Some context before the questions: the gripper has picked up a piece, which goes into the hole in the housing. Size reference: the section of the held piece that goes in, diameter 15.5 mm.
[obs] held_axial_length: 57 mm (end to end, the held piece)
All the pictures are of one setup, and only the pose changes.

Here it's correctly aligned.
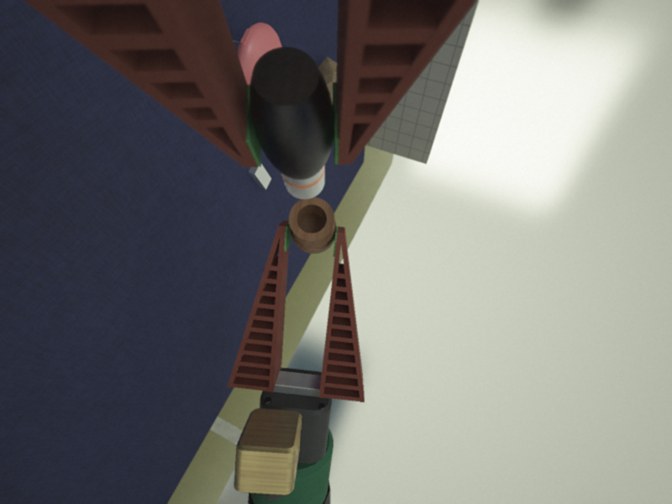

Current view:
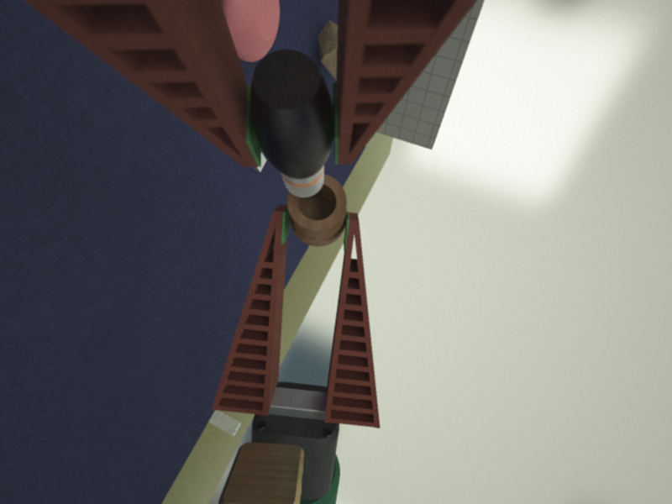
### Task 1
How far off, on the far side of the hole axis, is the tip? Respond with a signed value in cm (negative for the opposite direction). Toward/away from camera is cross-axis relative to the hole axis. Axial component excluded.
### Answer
0.65

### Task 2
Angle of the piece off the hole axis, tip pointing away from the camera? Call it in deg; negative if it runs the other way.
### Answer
0

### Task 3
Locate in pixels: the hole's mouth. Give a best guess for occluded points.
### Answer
(317, 201)

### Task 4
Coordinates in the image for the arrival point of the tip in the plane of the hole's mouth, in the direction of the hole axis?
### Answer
(305, 187)

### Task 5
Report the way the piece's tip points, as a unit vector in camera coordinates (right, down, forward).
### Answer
[-0.03, 0.16, 0.99]

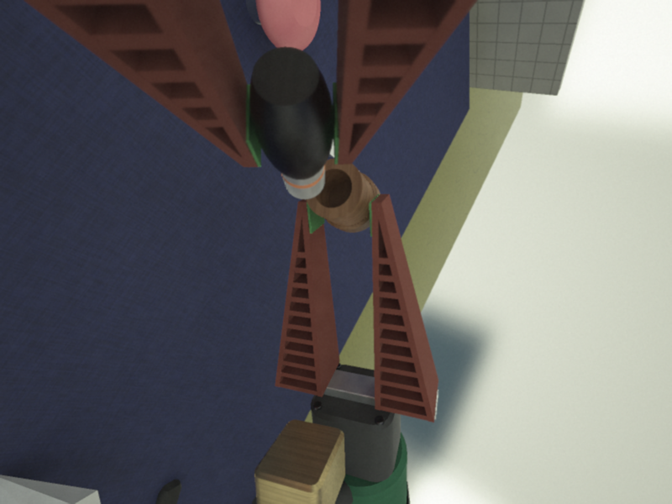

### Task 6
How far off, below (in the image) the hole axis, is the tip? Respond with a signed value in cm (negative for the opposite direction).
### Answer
-0.14

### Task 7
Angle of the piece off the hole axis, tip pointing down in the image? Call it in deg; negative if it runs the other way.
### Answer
5

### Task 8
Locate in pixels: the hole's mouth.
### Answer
(332, 188)

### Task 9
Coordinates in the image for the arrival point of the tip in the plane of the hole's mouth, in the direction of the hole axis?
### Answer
(313, 186)

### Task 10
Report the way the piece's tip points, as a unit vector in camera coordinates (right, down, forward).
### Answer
[-0.02, 0.19, 0.98]

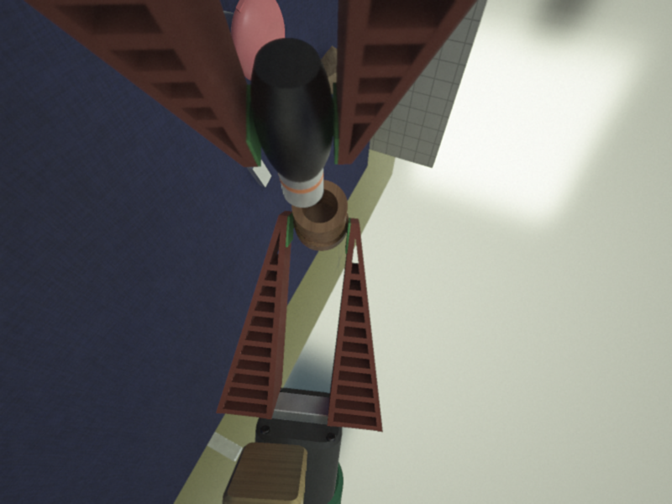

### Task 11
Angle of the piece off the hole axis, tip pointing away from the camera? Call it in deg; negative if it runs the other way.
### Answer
-5

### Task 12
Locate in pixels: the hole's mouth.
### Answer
(319, 205)

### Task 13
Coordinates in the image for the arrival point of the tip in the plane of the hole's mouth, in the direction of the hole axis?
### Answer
(306, 206)

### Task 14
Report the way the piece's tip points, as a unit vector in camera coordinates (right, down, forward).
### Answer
[-0.03, 0.31, 0.95]

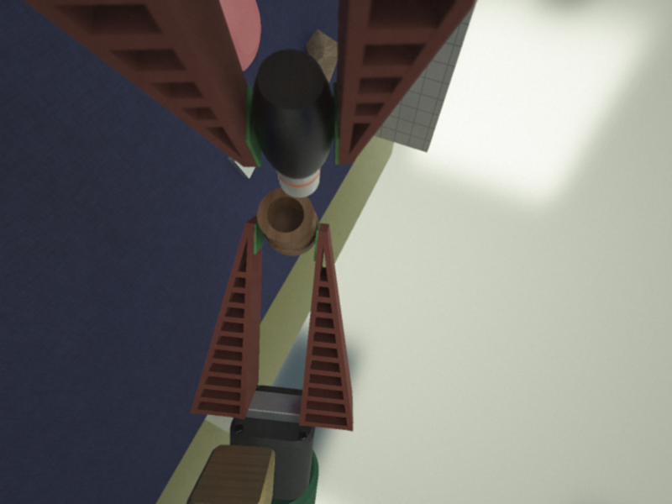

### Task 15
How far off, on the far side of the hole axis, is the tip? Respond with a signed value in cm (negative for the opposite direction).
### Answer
0.65

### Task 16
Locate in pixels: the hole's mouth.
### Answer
(285, 214)

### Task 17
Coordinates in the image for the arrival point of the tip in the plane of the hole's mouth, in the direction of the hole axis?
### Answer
(302, 193)

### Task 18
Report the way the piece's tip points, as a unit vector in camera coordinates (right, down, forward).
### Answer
[-0.08, 0.16, 0.98]

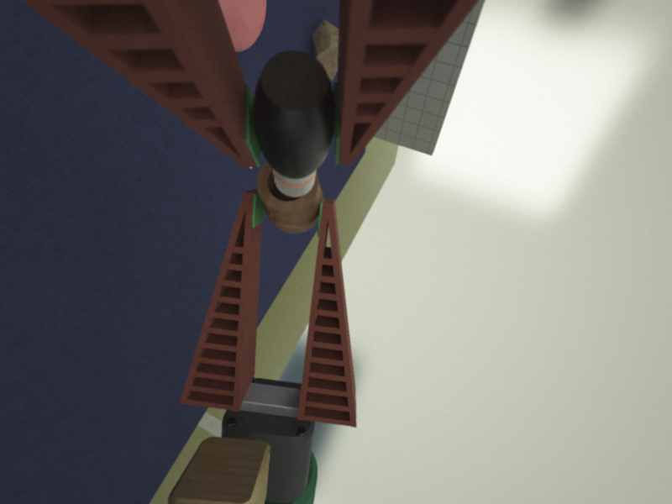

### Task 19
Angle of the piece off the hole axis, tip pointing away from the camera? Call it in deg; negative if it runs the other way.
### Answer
4

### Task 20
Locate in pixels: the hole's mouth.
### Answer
(287, 182)

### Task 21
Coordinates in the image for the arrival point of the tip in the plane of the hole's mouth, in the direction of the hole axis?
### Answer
(295, 181)

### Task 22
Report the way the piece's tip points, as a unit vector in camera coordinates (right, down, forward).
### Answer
[-0.12, 0.15, 0.98]

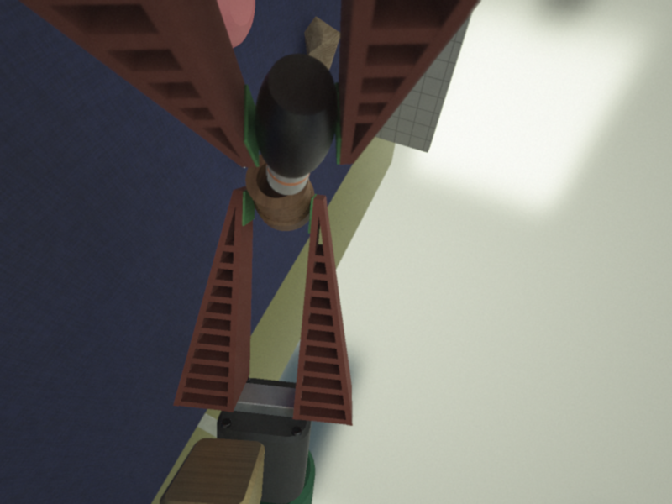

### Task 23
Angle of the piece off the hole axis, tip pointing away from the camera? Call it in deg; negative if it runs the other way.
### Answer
7

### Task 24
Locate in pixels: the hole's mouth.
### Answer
(277, 178)

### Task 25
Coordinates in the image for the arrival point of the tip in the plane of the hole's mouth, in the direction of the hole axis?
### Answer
(288, 178)

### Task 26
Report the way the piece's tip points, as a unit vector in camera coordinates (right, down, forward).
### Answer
[-0.20, 0.13, 0.97]

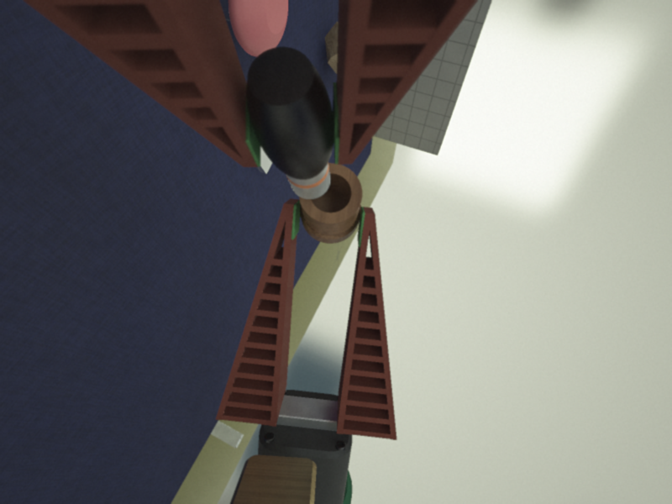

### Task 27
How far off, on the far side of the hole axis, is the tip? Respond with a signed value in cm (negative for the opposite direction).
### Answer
0.51

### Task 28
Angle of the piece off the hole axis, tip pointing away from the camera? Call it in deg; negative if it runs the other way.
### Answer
0

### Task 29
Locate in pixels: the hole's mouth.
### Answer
(330, 192)

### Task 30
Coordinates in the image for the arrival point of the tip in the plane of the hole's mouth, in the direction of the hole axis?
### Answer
(310, 181)

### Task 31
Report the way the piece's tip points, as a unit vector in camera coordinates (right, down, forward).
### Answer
[0.04, 0.19, 0.98]
